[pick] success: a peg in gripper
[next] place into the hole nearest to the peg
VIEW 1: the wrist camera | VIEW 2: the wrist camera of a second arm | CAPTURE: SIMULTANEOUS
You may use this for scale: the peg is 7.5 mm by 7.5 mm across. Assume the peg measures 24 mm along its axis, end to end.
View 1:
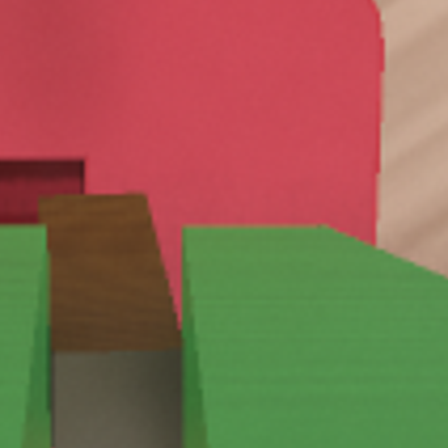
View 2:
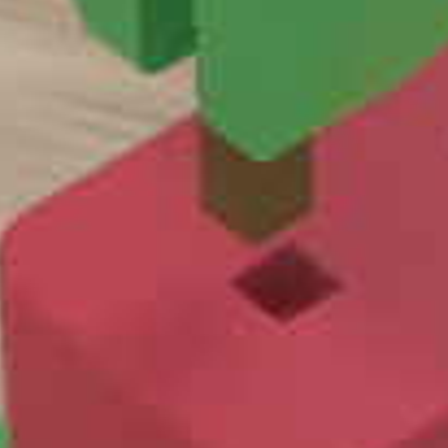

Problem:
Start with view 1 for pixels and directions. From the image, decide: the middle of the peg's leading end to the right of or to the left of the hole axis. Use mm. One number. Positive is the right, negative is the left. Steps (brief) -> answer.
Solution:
Tip at x=92, y=244, hole at x=31, y=209
Gap along the axis ≈ 6.7 mm
Pushed straight in, it lands at x=90, y=208
Its miss has a component of 58.5 px to the right
Scale that way ≈ 13.82 px/mm
Offset = 58.5 / 13.82 = 4.2 mm
Final answer: 4.2
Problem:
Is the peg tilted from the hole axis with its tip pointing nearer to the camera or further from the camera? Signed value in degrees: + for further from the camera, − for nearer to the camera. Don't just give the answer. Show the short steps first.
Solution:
If it were straight, the peg would be seen about 23° from end-on
It's seen about 23° from end-on
Its rear end leans 23 - 23 = 0°
Final answer: 0
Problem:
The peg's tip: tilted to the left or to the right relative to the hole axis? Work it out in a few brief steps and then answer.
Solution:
Tip at x=92, y=244
20 mm back along its center line: x=113, y=379
If it were straight, that would be at x=98, y=380
The difference has a component of 15.4 px to the right
At about 17.09 px/mm, that's 15.4 / 17.09 = 0.9 mm
Its rear end leans asin(0.9 / 20) = 3° that way, so its tip points to the left
Final answer: left
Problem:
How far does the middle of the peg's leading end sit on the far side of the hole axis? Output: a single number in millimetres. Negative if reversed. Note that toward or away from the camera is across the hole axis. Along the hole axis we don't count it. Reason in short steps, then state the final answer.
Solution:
View 1: tip at x=92, y=244, hole at x=31, y=209
View 2: tip at x=257, y=210, hole at x=285, y=282
Let g be the gap along the axis, d the offset away from view 1's camera, and s the offset to the right in view 1
s ≈ 4.2 mm
In view 1 it looks 2.3 mm out along the axis: 0.38 g + 0.93 d - 0.04 s = 2.3
In view 2 it looks 6.9 mm out along the axis: 0.71 g + 0.48 d + 0.52 s = 6.9
Solving: g = 6.7 mm, d = -0.1 mm
Final answer: -0.1
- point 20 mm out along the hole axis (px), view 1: x=27, y=331
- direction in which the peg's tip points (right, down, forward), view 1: [-0.08, -0.28, 0.96]
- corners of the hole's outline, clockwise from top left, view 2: x=228, y=280, x=289, y=243, x=344, y=284, x=282, y=322
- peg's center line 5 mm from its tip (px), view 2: x=256, y=170
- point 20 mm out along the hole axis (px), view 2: x=291, y=127
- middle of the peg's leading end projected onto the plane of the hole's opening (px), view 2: x=255, y=259
